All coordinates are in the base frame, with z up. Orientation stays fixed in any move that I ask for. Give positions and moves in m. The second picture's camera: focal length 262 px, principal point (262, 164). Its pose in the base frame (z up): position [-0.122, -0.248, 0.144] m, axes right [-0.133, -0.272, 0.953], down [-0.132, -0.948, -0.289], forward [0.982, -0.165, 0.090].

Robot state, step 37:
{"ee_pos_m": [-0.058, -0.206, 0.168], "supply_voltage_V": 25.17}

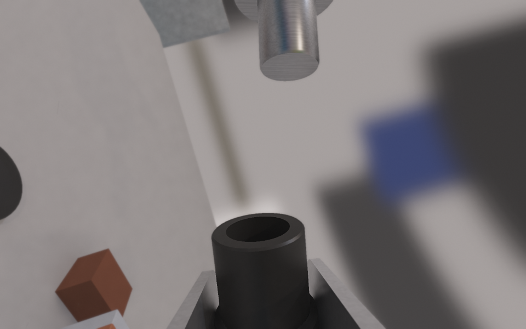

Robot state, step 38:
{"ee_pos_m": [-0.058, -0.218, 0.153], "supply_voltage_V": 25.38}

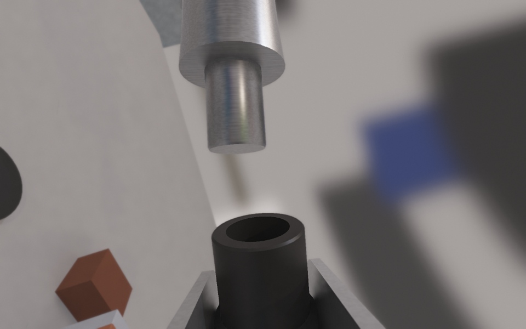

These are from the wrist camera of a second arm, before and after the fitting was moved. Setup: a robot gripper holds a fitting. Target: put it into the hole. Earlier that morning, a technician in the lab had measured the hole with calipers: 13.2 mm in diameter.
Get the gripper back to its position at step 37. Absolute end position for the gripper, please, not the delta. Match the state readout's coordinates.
[-0.058, -0.206, 0.168]
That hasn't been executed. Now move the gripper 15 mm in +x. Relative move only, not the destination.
[0.015, 0.000, 0.000]
